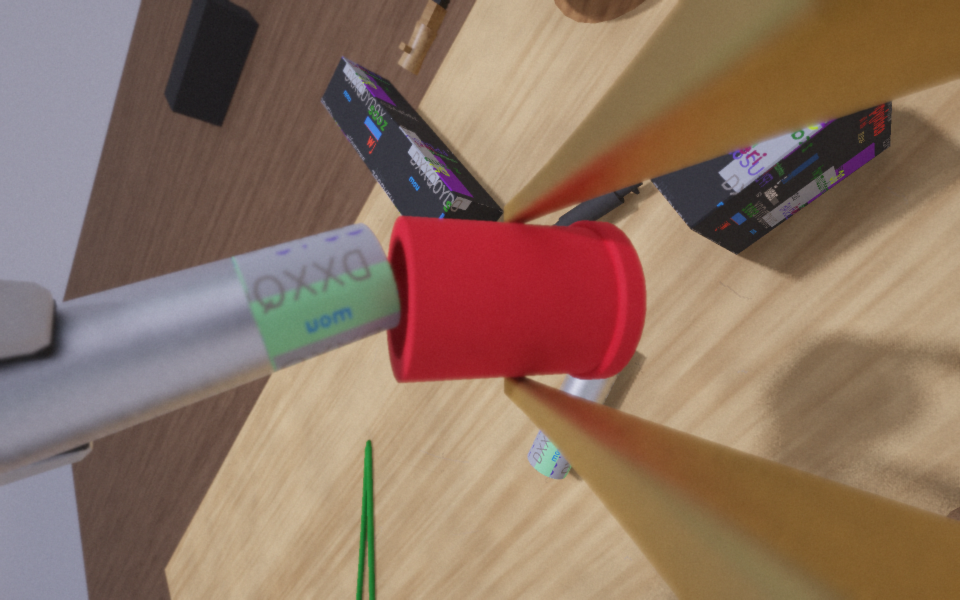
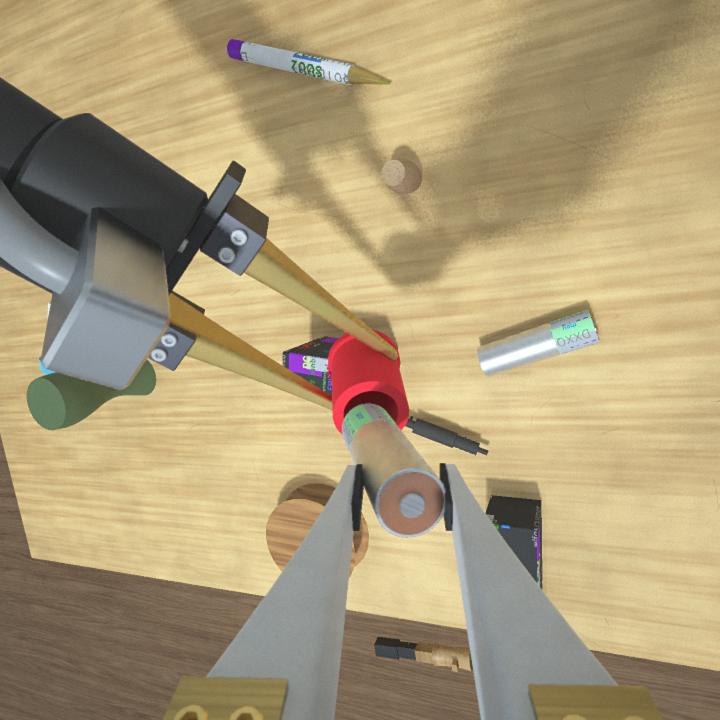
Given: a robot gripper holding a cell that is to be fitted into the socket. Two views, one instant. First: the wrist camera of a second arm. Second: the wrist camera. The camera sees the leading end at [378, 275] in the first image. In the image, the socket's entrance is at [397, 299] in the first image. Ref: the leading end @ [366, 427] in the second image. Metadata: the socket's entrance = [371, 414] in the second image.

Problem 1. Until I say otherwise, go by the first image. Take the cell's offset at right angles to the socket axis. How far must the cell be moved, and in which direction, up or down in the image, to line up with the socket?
4.6 mm down
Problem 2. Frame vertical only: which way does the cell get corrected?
Toward the bottom
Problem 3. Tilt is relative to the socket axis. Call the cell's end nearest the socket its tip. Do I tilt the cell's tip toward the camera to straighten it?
Yes.
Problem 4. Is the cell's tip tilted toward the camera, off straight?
No.
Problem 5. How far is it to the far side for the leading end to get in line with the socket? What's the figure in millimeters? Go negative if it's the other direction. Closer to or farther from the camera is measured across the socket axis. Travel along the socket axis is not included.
-1.3
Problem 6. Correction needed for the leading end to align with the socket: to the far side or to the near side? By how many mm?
1.3 mm to the near side
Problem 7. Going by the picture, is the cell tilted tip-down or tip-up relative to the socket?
tip-up
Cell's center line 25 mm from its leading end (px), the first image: [242, 319]
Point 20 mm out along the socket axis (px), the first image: [286, 299]
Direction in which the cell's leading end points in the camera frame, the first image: [0.85, -0.32, 0.42]
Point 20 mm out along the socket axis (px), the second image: [375, 444]
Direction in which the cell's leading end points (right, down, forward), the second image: [-0.17, -0.18, 0.97]
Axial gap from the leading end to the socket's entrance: 3.5 mm
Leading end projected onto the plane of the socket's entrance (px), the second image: [366, 422]
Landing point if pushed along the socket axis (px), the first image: [396, 275]
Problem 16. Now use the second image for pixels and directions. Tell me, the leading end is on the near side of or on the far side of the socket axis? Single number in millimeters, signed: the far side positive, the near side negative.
4.2
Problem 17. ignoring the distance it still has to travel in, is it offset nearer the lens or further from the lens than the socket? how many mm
further from the lens, 4.2 mm
